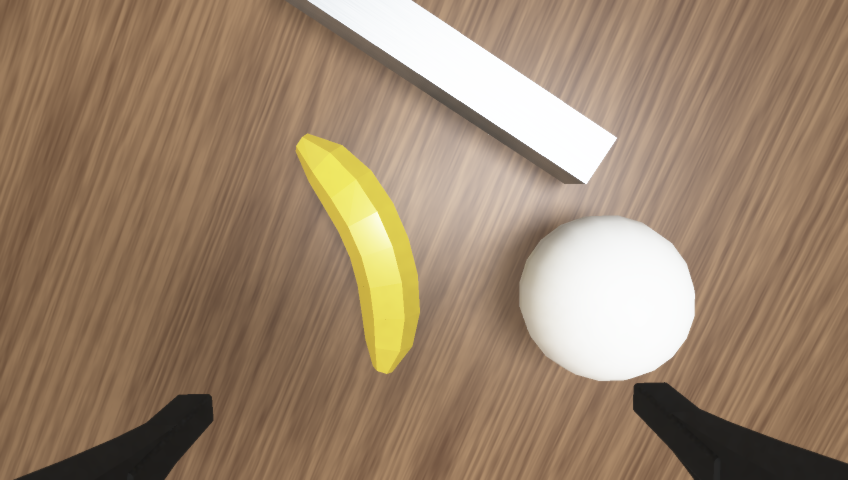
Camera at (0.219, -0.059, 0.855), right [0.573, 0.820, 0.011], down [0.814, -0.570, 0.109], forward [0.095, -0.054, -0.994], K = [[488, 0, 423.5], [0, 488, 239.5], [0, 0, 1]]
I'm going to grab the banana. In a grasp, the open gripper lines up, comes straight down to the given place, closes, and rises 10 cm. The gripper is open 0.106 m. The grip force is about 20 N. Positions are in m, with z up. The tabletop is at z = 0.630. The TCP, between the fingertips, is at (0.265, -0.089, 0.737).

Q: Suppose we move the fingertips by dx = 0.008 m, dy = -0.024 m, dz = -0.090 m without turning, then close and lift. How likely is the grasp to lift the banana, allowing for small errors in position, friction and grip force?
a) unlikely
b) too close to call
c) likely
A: b

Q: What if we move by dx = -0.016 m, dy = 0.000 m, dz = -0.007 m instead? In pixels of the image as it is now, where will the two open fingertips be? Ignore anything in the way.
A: (186, 348) and (588, 338)

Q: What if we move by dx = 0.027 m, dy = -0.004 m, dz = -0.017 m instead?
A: (284, 459) and (644, 450)
